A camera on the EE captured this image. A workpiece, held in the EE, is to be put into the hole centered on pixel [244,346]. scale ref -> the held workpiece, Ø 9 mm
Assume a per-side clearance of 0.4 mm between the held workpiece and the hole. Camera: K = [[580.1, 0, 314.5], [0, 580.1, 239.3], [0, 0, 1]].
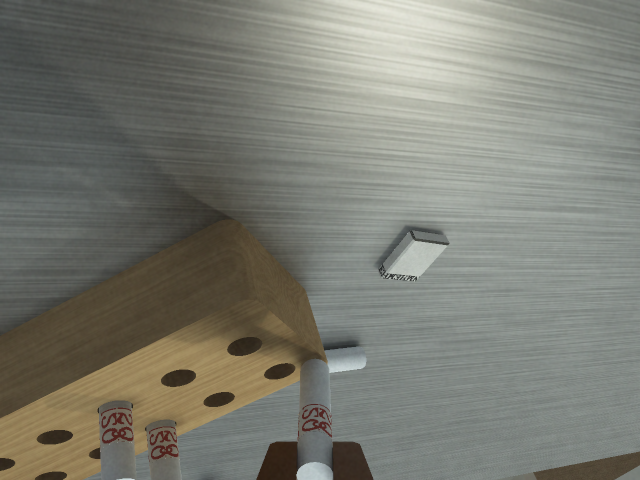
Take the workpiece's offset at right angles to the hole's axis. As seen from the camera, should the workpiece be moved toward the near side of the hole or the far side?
near
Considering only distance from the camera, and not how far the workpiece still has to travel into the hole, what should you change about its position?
Move it closer to the camera
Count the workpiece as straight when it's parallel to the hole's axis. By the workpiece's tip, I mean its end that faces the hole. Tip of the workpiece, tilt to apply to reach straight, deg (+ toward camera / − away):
26°
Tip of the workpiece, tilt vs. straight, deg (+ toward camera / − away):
-26°
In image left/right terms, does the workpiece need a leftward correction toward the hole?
Yes
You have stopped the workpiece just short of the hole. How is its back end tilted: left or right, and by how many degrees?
Left, 12°
